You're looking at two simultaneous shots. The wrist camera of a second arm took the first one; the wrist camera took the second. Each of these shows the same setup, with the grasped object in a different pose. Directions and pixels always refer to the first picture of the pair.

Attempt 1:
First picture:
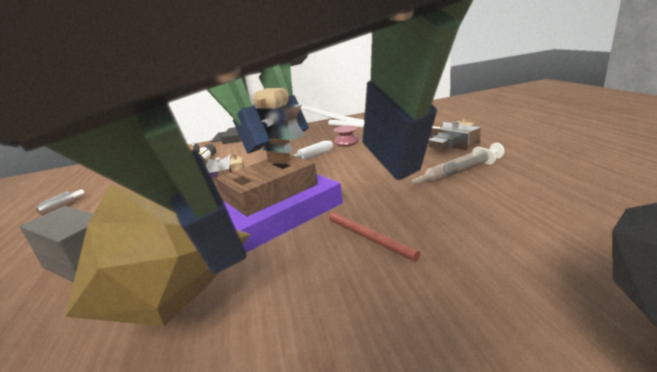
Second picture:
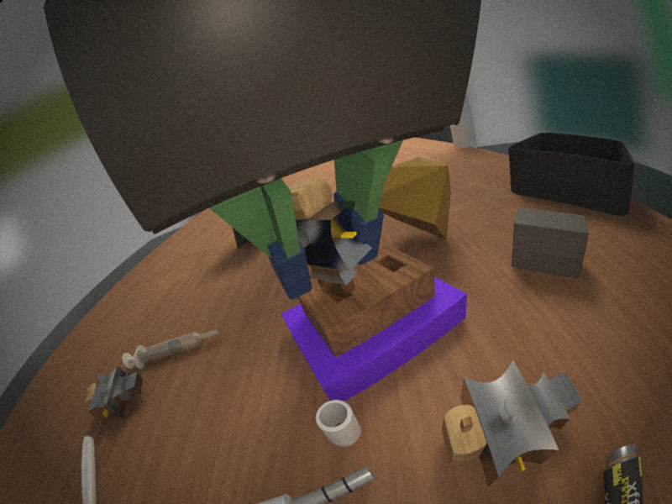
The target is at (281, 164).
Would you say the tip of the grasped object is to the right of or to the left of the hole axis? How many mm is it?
1.5 mm left
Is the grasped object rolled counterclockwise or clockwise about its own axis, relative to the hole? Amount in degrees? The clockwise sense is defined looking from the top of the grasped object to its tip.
25° counterclockwise
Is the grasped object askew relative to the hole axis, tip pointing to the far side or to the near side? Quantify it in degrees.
1° to the near side
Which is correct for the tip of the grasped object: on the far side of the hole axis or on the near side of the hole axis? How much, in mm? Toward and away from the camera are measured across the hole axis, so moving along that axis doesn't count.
2.5 mm to the far side
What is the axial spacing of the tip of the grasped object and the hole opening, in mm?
1.8

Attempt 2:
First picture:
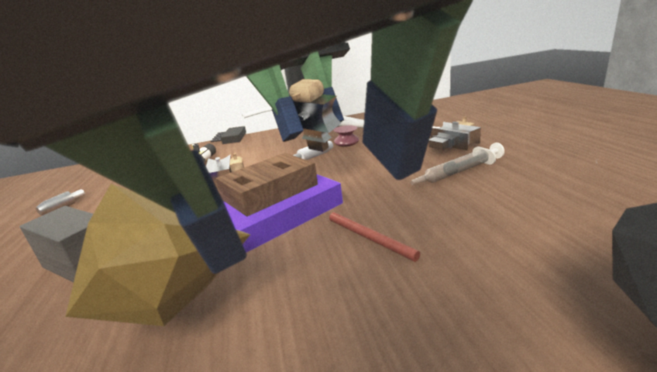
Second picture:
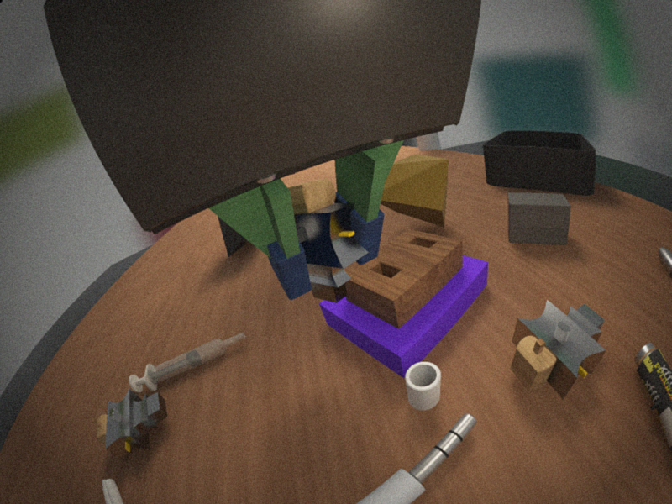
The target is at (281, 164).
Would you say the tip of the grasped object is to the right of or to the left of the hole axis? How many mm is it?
27.5 mm right
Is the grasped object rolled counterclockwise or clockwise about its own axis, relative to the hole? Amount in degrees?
13° counterclockwise
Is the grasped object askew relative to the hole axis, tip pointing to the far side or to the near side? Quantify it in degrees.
8° to the far side
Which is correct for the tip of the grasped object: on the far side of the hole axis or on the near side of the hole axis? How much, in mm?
14.0 mm to the far side
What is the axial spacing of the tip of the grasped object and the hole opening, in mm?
2.8

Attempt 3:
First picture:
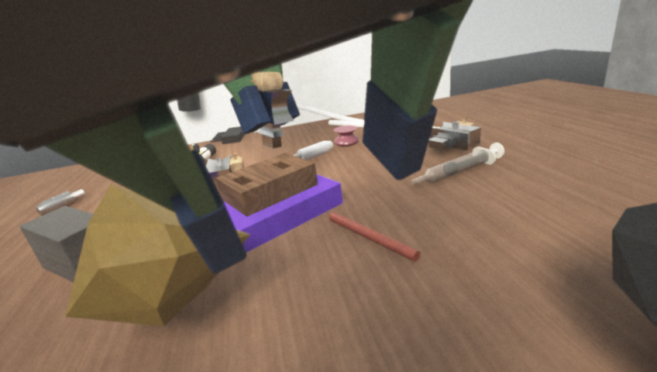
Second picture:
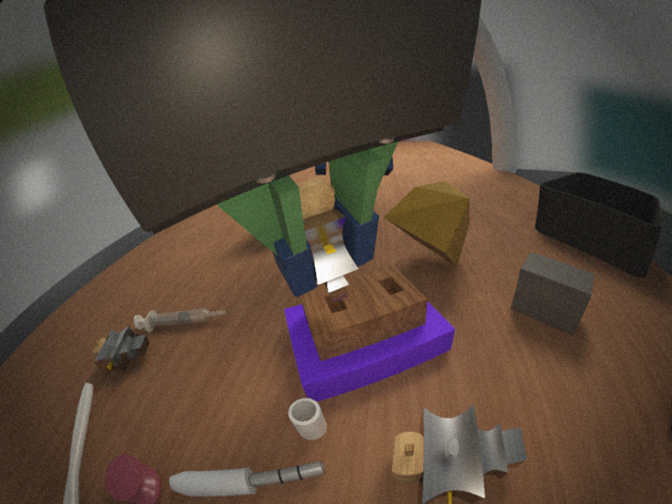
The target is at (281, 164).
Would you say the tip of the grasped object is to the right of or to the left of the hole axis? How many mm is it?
4.1 mm left
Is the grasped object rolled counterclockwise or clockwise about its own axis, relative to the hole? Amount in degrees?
0°
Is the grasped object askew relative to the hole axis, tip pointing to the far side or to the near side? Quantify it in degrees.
2° to the near side
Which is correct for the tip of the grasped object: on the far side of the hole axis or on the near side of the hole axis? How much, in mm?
7.7 mm to the far side
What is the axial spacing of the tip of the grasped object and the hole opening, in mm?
12.0
